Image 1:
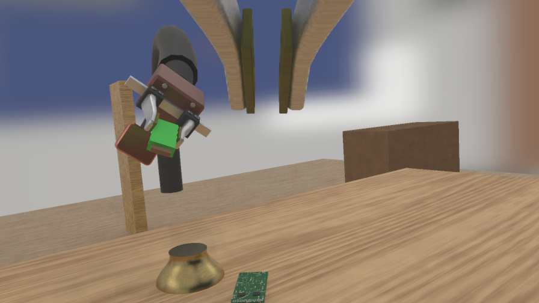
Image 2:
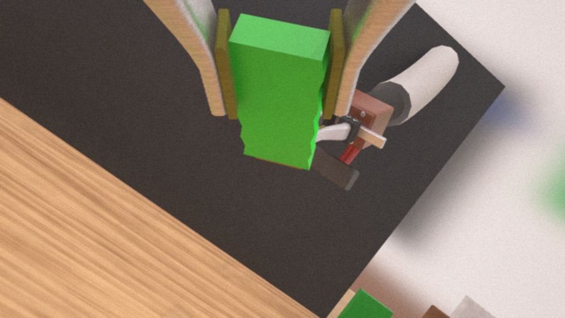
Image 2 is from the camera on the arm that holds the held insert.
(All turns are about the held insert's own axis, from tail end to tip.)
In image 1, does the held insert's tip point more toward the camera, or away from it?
Toward

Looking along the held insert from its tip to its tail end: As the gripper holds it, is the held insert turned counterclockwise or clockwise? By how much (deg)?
Counterclockwise, 16 degrees

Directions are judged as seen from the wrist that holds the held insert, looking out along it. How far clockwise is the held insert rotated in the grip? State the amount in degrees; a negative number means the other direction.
16

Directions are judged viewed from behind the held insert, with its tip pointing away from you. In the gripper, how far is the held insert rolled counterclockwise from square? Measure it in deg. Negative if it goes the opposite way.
-16

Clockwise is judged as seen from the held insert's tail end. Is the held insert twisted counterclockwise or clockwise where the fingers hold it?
Clockwise
